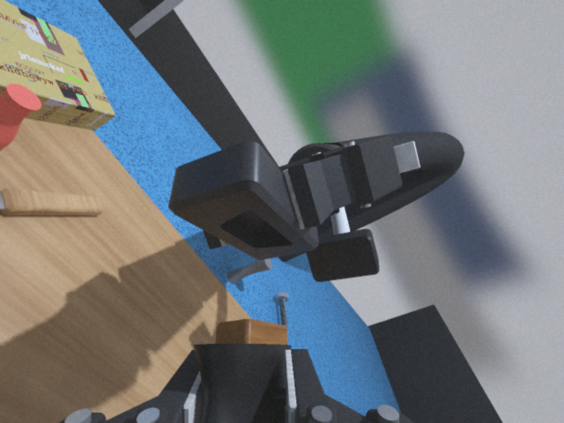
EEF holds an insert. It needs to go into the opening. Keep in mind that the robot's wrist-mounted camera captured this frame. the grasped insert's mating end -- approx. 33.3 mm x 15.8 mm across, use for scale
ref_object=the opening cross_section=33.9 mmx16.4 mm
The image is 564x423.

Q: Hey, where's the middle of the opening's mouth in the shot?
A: [256, 234]
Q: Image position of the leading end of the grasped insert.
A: [252, 324]
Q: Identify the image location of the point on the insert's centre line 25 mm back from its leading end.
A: [250, 409]
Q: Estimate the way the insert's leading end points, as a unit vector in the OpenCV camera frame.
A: [-0.03, -0.88, 0.48]
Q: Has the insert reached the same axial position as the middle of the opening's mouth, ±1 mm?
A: no
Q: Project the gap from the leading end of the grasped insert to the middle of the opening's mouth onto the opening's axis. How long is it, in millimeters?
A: 30 mm
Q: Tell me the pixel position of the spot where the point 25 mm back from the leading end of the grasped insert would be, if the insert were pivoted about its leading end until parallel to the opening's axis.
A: [250, 409]
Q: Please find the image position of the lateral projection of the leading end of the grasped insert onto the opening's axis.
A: [255, 319]
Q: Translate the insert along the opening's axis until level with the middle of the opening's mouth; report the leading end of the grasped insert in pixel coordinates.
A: [254, 247]
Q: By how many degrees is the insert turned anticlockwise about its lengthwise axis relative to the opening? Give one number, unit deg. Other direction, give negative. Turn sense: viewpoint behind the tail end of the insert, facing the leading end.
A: -3
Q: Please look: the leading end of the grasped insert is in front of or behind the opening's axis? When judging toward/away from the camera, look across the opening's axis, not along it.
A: behind
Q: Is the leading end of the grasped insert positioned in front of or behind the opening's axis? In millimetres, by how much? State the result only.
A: behind, 14 mm
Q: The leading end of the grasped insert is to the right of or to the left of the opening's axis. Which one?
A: left
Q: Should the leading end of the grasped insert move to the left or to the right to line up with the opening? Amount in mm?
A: right, 1 mm
